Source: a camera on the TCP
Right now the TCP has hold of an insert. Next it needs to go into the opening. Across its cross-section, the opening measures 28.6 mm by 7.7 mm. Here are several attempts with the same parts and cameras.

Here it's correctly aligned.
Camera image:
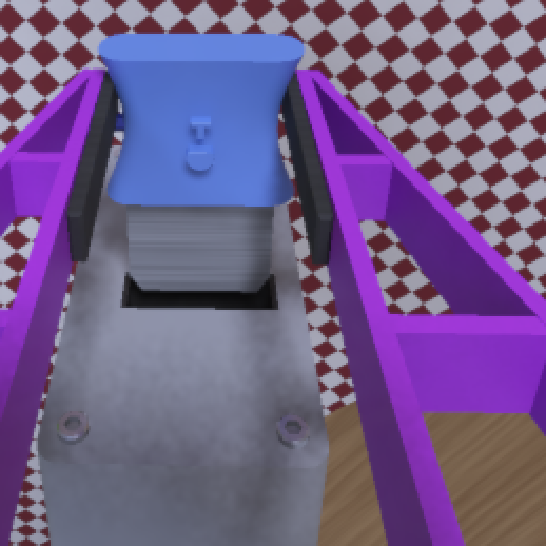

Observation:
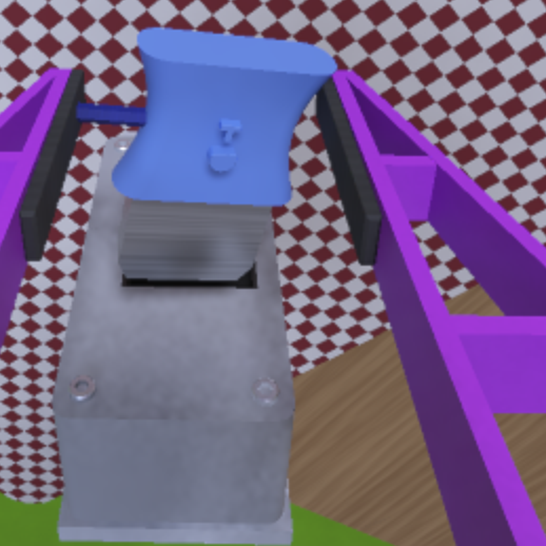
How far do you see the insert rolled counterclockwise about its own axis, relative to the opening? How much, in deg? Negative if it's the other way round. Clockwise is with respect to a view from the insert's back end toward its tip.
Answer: 10
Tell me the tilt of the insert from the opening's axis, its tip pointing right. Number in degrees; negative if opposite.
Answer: -11
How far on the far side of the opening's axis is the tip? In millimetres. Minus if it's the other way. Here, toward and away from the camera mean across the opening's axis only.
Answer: -14.3
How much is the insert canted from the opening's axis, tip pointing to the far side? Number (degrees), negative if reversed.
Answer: 0
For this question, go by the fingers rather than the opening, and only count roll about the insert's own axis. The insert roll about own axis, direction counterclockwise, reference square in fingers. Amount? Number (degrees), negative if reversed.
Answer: 10
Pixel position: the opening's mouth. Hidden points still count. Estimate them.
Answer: (189, 271)
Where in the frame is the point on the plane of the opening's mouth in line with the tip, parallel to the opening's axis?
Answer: (181, 322)
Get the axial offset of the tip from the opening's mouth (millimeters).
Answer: 15.4 mm

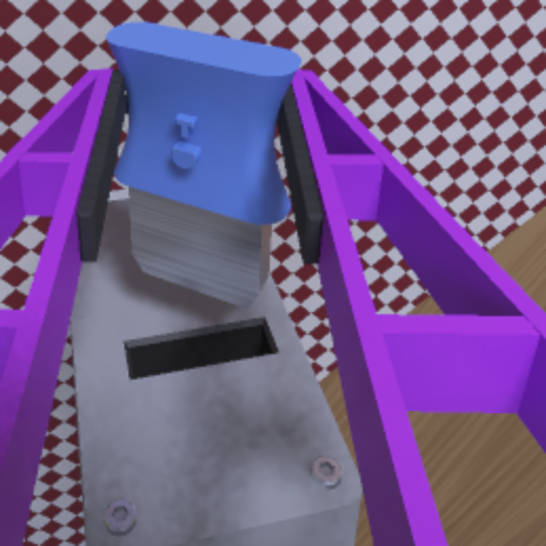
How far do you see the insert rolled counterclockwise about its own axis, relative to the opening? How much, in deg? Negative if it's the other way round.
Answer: -37
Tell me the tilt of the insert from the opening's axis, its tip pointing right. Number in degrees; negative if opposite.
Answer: 0
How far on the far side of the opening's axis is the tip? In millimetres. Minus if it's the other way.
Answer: 2.0
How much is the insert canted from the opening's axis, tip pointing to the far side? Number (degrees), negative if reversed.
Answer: 0
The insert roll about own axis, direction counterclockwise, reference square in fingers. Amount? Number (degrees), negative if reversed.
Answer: -25
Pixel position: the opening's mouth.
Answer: (200, 346)
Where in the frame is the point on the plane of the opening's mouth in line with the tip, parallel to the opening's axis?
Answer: (199, 338)
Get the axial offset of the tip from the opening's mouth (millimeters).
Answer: 15.6 mm

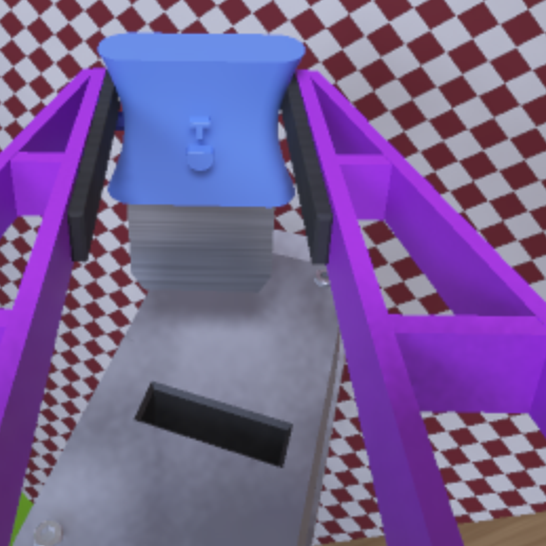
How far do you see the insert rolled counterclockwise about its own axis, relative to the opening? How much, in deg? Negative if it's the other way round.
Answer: 16
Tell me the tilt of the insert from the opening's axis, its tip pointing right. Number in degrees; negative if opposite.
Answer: 0
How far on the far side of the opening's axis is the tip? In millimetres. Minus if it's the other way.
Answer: 10.2
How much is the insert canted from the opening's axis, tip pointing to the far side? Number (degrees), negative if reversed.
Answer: 0
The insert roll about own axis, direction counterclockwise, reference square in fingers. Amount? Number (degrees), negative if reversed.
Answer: -2
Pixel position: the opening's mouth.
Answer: (213, 421)
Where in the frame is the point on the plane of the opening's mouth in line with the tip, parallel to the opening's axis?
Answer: (200, 377)
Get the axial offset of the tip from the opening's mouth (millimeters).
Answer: 27.0 mm

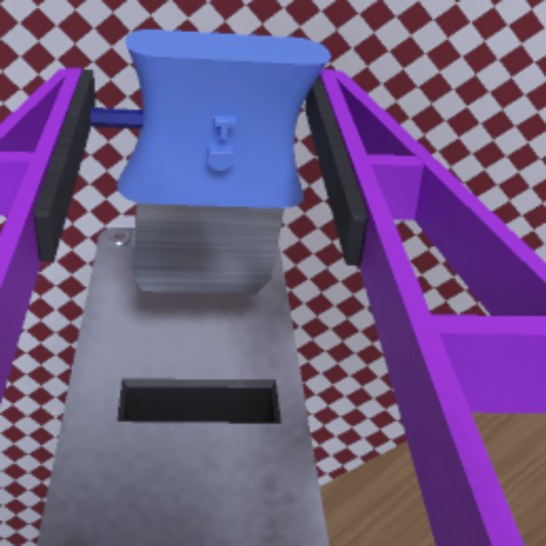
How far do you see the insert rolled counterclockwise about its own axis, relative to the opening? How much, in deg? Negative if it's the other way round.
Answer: 4
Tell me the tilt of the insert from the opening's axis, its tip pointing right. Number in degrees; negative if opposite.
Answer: -5
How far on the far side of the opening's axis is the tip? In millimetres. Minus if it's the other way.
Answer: 11.4
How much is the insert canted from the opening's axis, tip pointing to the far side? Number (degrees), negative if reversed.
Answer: 1
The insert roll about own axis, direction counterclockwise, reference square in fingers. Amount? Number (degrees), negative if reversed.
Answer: 5
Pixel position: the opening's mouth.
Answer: (198, 400)
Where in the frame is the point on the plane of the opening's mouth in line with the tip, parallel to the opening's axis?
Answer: (199, 352)
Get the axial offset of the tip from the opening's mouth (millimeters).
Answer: 18.3 mm

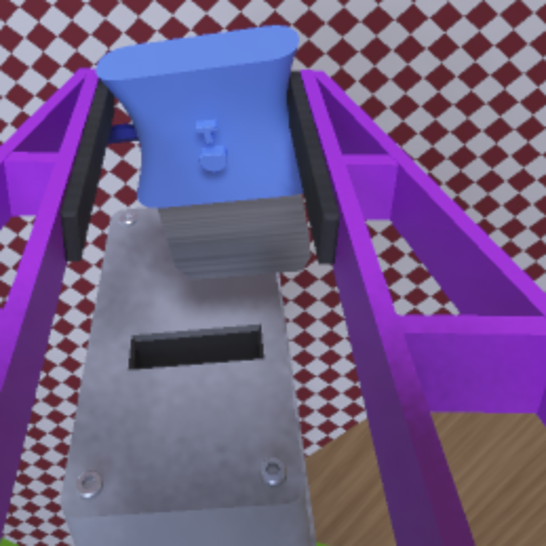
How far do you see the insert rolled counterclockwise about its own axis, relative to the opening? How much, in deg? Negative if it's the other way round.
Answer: -5
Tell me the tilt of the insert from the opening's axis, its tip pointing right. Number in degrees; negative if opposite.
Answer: 4
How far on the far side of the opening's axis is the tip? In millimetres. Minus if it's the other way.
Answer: -6.9
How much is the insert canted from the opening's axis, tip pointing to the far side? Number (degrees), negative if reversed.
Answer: 4
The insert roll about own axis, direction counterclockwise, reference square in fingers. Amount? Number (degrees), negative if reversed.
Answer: -4
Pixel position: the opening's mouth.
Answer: (195, 346)
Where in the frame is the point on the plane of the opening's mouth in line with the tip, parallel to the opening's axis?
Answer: (259, 361)
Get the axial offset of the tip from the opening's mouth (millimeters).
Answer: 27.8 mm

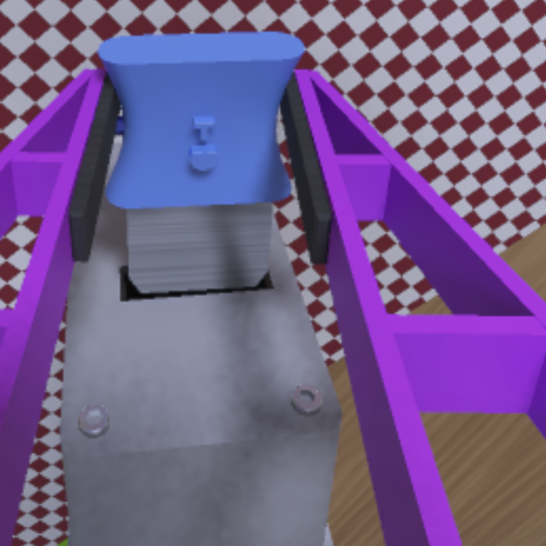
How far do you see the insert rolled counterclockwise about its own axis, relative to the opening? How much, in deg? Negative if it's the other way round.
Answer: -2
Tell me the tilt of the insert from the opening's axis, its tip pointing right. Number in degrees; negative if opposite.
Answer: 0
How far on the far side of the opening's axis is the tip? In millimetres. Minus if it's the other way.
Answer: -3.2
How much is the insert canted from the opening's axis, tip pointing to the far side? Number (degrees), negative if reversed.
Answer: 0
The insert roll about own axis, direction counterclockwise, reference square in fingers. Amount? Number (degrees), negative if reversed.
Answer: 6
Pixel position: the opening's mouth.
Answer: (195, 277)
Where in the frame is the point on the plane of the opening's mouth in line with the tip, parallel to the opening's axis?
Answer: (197, 289)
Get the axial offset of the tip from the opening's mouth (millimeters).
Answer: 2.3 mm

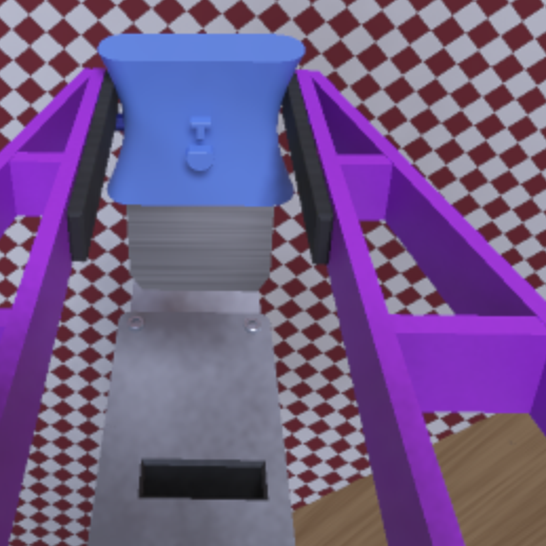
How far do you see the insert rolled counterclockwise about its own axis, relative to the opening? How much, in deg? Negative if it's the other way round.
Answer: 0
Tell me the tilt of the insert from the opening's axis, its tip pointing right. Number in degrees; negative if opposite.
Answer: 0
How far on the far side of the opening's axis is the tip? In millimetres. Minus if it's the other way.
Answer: -2.4
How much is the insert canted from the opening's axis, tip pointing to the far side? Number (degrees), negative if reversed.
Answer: 0
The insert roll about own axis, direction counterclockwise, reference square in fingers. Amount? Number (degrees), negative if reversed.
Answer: 0
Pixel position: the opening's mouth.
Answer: (203, 478)
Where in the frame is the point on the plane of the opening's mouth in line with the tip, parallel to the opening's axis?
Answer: (198, 488)
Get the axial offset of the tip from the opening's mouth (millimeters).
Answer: 64.4 mm
